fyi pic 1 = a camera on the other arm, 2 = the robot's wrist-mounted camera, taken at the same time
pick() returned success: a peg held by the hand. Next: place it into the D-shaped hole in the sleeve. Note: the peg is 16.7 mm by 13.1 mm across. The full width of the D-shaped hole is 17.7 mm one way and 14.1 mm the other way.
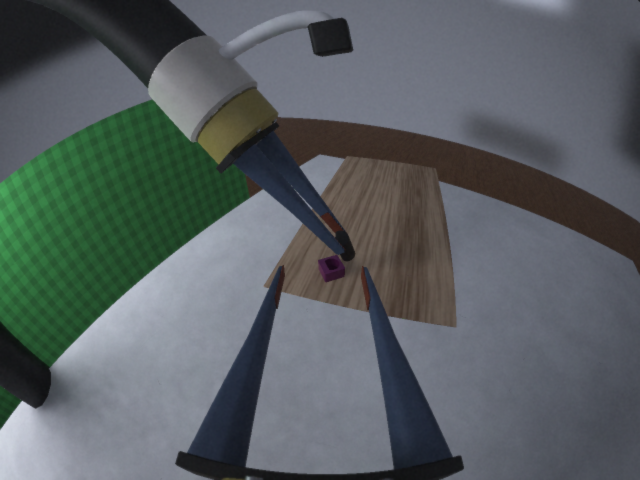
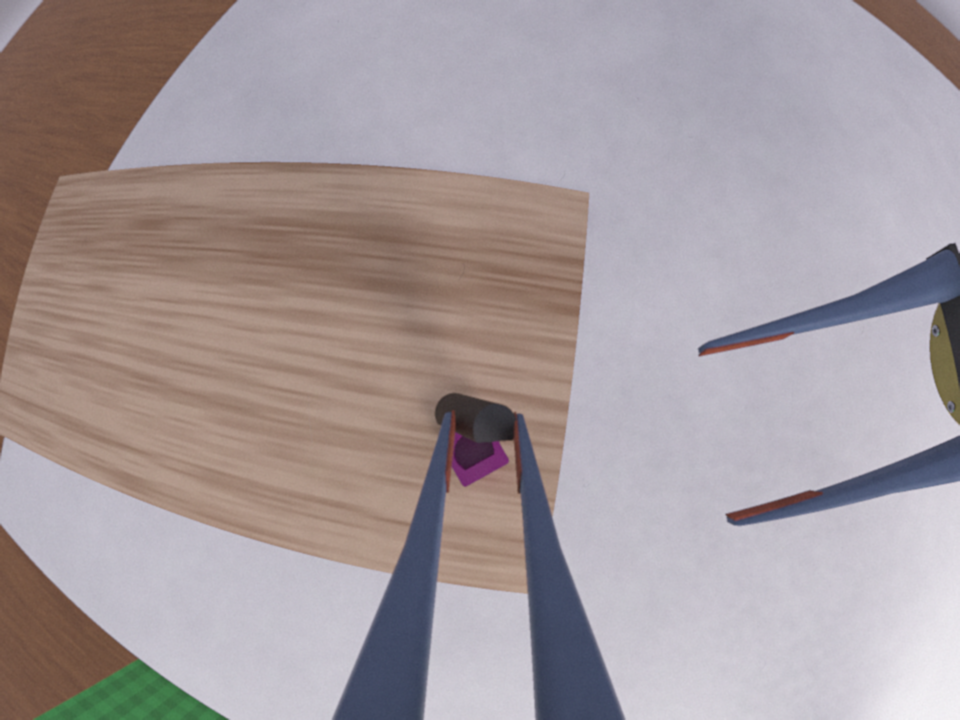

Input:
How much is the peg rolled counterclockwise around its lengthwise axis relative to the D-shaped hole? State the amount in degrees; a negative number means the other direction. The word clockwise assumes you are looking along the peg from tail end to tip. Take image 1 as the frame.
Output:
-30
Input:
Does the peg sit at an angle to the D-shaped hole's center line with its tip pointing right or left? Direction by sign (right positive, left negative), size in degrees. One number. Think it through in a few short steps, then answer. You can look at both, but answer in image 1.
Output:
Tip at (347, 254)
30 mm back along its center line: (341, 242)
If it were straight, that would be at (348, 231)
The difference has a component of 6.7 px left
At about 1.02 px/mm, that's 6.7 / 1.02 = 6.6 mm
Its tail end leans asin(6.6 / 30) = 13° that way, so its tip points right
Answer: 13
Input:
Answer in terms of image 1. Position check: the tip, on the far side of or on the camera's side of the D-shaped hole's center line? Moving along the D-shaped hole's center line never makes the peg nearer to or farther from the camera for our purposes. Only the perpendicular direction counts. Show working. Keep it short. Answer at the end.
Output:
Tip at (347, 254), D-shaped hole at (331, 264)
Gap along the axis ≈ 8.8 mm
Pushed straight in, it lands at (347, 260)
Its miss has a component of 4.4 px away from the camera
Scale that way ≈ 0.65 px/mm
Offset = 4.4 / 0.65 = 6.8 mm
Answer: far side
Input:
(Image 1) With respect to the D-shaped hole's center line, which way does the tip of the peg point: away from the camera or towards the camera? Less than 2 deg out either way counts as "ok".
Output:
away
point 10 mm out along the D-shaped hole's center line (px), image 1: (331, 257)
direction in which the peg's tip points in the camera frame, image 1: [0.29, 0.43, 0.85]
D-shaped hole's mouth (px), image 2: (474, 451)
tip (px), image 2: (453, 412)
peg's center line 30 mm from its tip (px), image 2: (485, 424)
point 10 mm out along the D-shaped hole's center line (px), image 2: (473, 452)
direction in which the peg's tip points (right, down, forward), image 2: [-0.42, -0.04, 0.91]
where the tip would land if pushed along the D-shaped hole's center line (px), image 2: (454, 413)
